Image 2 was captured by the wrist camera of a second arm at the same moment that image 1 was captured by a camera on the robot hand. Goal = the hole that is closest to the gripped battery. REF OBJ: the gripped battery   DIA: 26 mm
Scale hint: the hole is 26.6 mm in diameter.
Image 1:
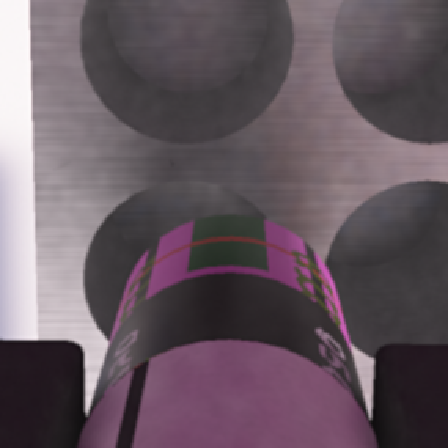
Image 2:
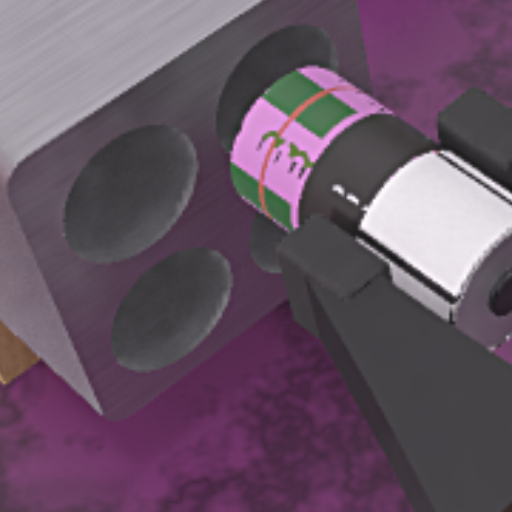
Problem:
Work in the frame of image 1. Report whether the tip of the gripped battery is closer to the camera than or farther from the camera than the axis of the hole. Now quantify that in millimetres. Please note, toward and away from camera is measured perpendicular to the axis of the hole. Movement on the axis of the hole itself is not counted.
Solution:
1.0 mm farther
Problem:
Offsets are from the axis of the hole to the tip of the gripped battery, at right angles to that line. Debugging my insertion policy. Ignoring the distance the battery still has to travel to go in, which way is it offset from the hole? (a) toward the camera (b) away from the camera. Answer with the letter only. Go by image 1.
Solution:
b
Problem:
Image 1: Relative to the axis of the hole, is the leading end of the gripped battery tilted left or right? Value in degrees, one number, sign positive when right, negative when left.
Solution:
3
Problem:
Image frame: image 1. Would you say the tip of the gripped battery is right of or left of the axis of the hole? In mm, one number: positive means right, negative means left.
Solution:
5.4
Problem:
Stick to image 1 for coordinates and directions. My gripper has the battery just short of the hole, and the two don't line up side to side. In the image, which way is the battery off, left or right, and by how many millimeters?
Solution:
Right, 5.4 mm
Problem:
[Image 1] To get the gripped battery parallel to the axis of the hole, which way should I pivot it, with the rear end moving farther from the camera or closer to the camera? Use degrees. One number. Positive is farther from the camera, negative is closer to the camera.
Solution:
-1
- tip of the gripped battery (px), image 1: [230, 316]
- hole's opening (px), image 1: [185, 278]
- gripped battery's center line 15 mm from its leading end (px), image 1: [229, 387]
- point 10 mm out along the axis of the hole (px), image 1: [185, 314]
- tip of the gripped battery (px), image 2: [288, 136]
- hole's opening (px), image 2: [278, 93]
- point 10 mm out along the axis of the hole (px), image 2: [317, 124]
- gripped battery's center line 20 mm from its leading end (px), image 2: [372, 195]
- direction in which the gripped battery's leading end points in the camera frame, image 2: [-0.76, -0.55, 0.33]
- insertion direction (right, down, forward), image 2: [-0.73, -0.60, 0.34]
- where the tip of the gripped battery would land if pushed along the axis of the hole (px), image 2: [253, 107]
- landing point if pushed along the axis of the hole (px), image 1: [227, 283]
